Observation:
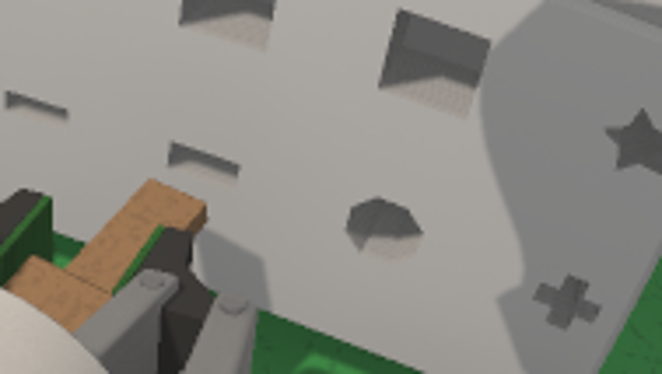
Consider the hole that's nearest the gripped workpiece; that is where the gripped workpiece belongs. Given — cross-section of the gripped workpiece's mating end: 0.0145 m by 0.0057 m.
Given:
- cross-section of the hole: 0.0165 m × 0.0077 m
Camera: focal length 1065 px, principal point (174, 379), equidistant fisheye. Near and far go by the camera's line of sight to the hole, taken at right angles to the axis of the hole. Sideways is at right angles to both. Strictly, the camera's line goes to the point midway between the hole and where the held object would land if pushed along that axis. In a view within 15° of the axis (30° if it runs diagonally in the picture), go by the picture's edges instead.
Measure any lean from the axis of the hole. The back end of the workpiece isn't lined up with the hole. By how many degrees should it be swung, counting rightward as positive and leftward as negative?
+4°
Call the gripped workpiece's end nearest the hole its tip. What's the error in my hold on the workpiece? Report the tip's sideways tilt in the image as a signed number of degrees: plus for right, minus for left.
4°
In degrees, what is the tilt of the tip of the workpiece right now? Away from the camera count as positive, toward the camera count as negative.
-15°
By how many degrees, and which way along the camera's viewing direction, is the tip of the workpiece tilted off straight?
15° toward the camera
